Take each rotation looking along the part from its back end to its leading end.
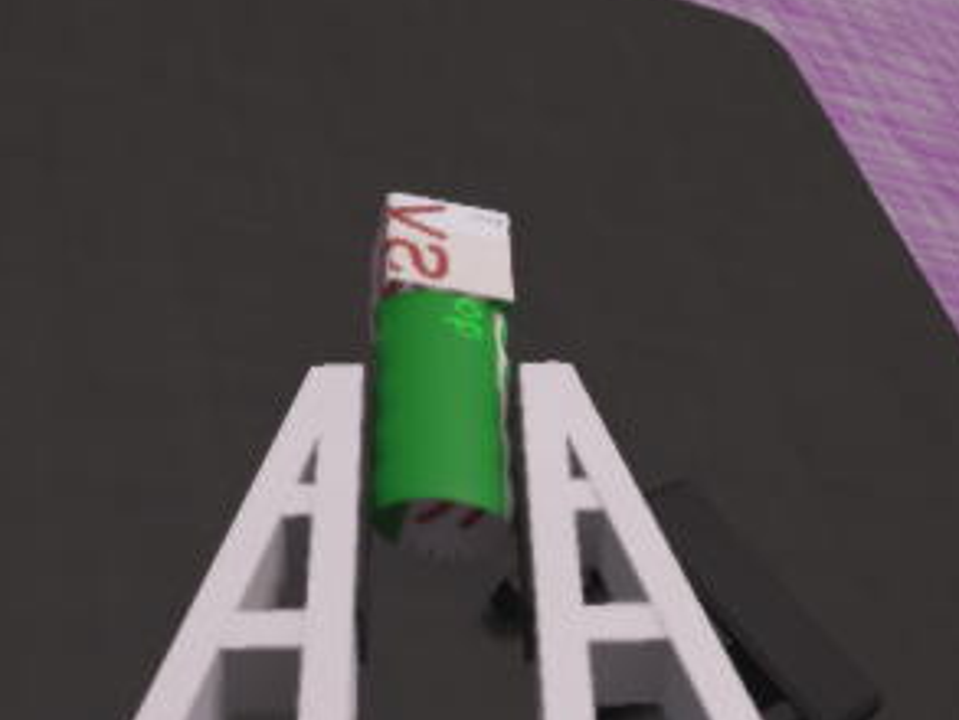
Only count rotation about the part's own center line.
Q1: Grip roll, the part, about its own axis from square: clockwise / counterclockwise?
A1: clockwise
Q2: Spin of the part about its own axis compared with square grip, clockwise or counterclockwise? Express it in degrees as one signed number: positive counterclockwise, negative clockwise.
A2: -13.8
